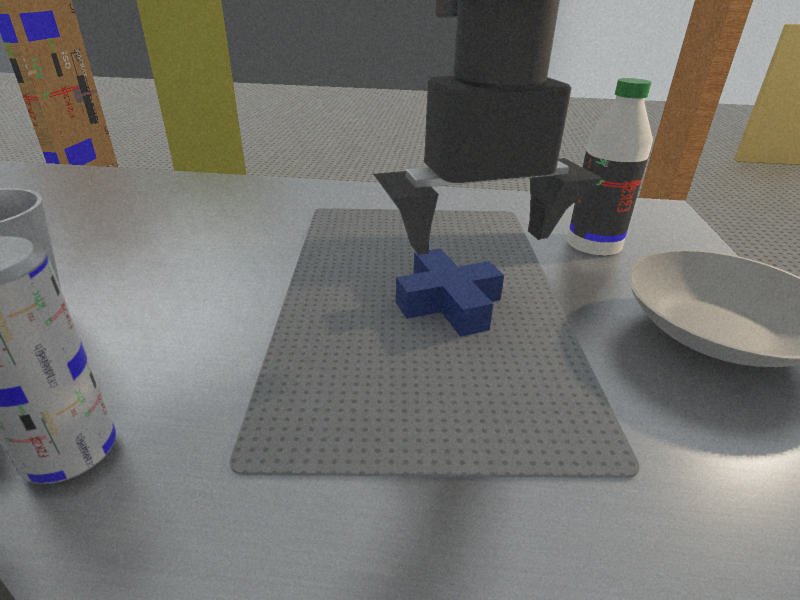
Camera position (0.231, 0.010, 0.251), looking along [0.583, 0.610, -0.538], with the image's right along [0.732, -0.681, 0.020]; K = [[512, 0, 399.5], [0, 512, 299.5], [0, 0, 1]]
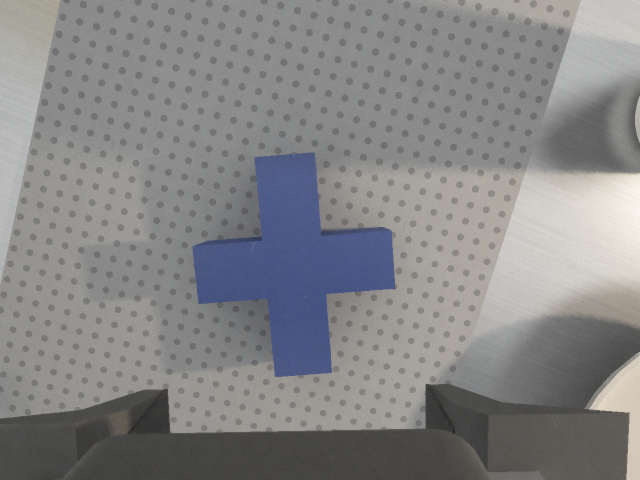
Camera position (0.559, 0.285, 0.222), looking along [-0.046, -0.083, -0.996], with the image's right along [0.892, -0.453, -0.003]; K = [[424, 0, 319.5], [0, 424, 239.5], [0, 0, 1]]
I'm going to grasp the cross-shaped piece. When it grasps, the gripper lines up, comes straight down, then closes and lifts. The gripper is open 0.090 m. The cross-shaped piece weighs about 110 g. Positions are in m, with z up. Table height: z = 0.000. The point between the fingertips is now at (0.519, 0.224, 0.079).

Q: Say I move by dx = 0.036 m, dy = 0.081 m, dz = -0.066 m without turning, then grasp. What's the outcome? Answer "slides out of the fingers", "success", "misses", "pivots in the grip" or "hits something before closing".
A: success
